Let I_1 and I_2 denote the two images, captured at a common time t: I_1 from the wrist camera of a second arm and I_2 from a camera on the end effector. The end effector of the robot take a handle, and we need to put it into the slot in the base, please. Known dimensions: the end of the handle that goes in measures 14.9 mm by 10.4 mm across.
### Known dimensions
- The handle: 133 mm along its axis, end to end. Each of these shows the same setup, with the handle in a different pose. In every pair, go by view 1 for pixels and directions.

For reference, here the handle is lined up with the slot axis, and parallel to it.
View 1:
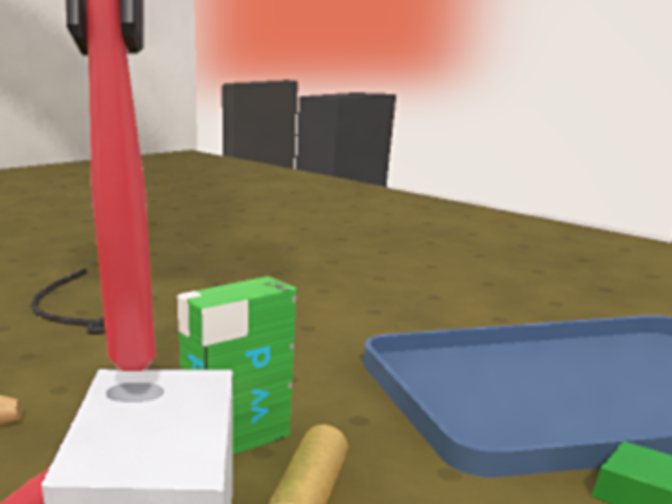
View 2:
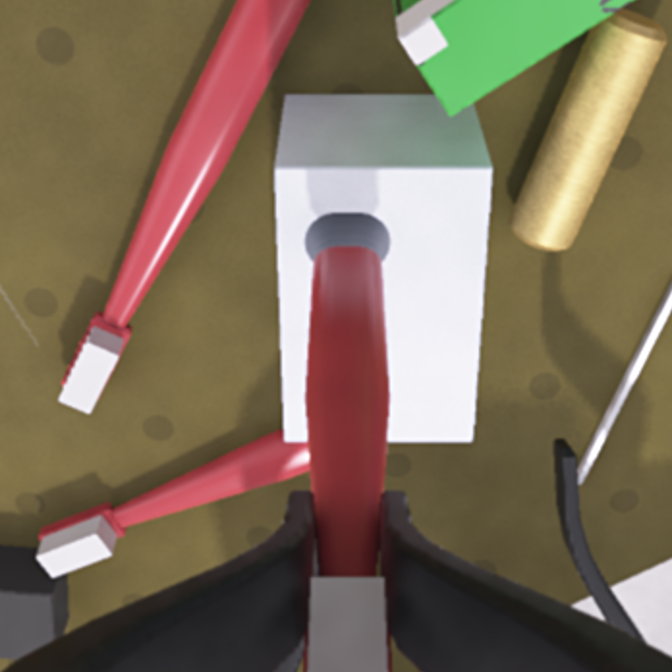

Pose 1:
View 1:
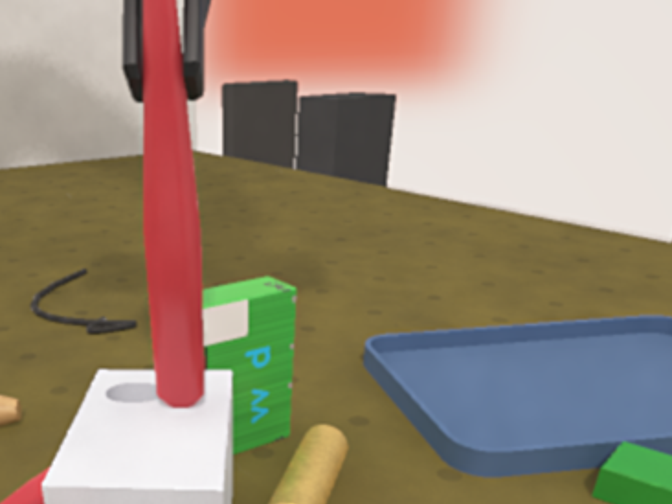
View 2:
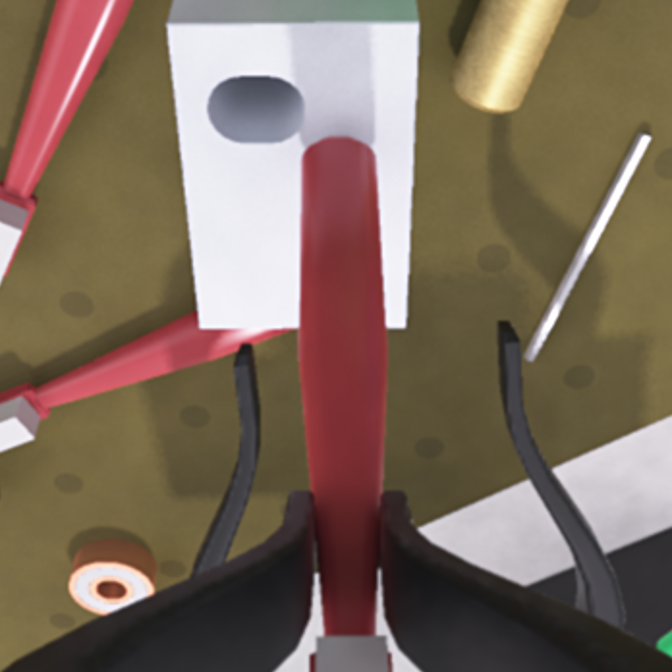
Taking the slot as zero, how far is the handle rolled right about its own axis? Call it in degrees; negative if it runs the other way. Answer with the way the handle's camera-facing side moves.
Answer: 0.0
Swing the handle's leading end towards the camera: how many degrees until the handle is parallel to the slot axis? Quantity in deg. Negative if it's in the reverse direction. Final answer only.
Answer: +9.1
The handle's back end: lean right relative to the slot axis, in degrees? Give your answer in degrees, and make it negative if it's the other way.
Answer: -0.8
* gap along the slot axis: 0.7 mm

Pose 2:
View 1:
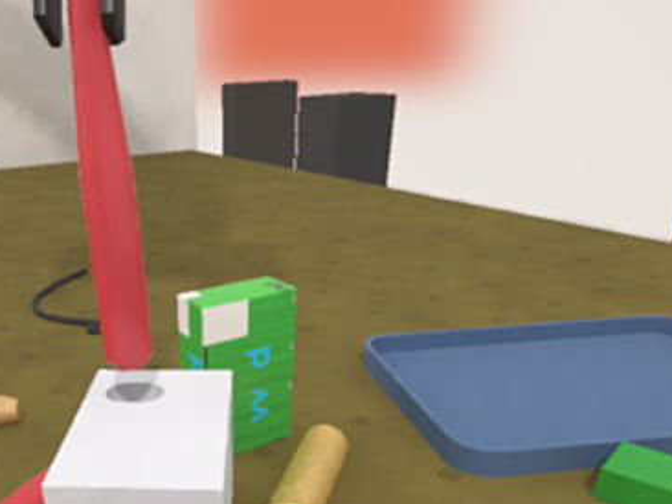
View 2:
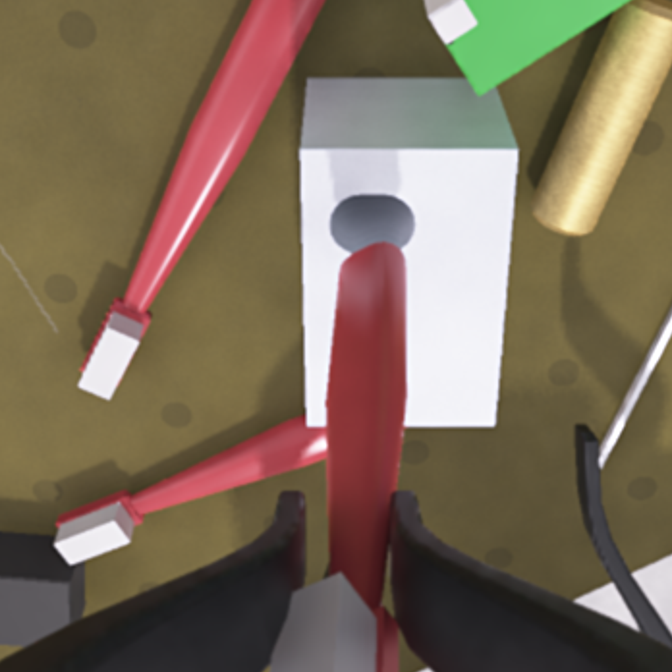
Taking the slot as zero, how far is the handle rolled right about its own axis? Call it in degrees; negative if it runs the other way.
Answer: +30.5
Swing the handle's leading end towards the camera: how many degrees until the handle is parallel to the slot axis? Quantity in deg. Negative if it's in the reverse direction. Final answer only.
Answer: -0.5
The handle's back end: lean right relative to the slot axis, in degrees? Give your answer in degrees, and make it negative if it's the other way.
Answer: -2.3
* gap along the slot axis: 10.6 mm

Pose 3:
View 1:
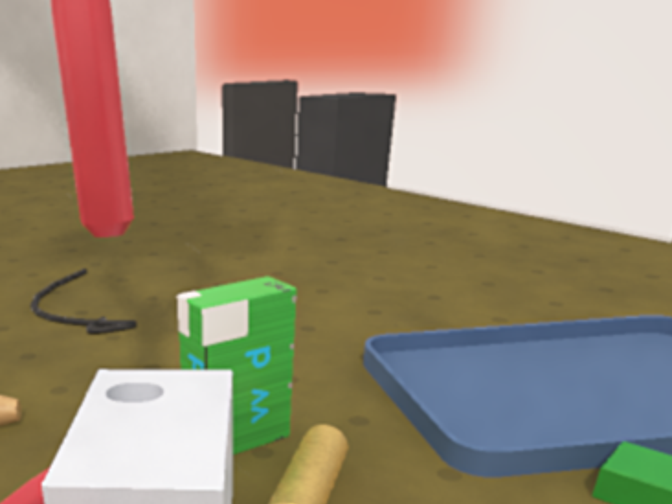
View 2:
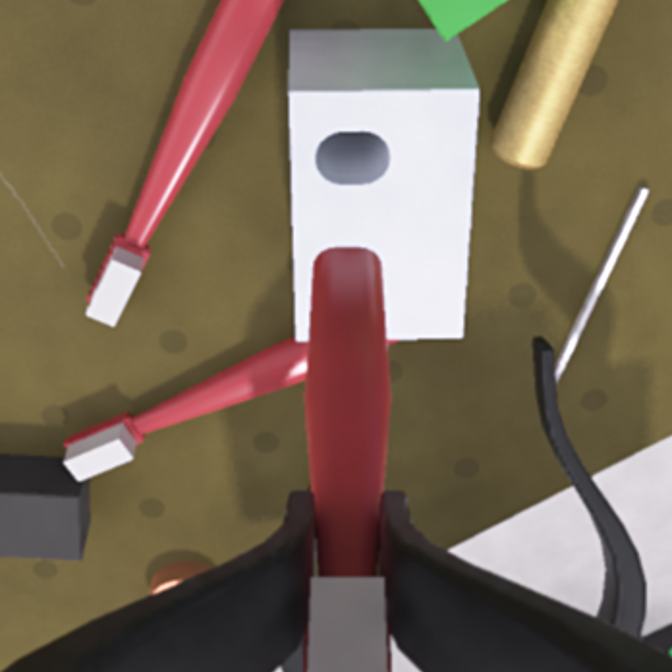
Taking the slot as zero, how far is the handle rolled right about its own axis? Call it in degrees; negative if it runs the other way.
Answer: 0.0
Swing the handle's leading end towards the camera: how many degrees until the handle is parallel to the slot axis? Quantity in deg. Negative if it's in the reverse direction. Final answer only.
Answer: -2.3
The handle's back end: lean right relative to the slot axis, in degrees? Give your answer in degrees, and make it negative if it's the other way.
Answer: -2.0
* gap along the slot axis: 50.0 mm

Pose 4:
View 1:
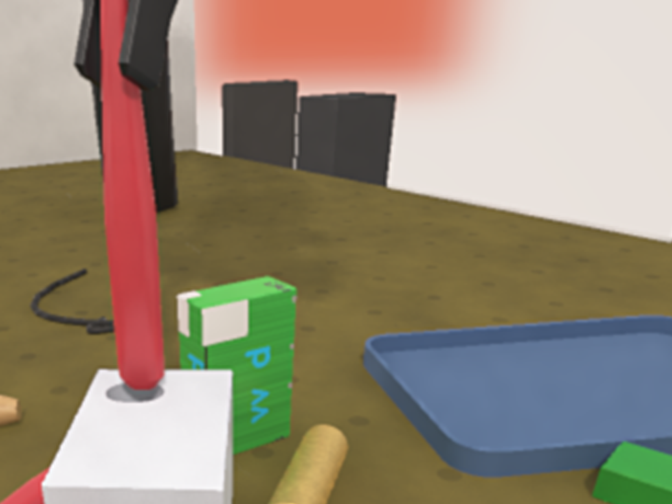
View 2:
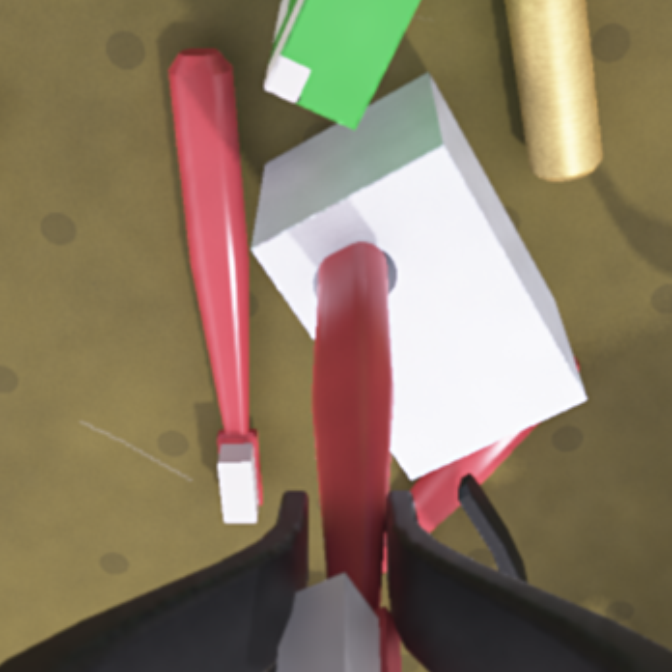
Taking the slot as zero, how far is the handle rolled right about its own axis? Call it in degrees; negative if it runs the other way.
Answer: -1.6
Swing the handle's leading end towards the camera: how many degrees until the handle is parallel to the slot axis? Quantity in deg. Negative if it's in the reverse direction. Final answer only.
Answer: 0.0
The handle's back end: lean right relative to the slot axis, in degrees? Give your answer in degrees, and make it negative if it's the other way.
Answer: 0.0
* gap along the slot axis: 0.1 mm

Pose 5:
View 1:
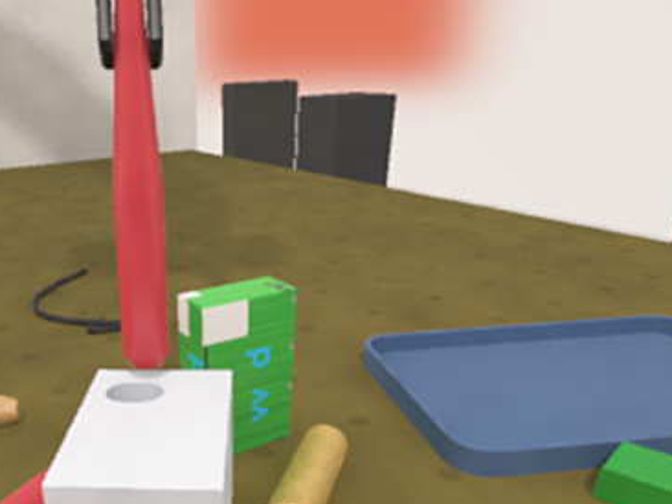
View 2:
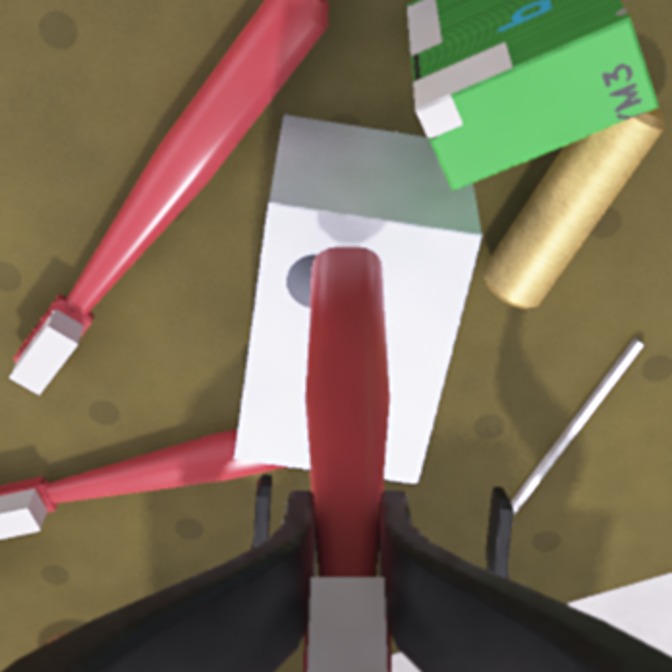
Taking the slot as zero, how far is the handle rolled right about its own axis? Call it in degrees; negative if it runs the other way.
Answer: +9.2
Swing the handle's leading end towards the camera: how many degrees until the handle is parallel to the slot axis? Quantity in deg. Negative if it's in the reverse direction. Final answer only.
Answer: -3.0
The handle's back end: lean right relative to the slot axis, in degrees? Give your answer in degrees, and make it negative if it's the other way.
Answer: +1.1
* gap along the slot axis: 5.1 mm
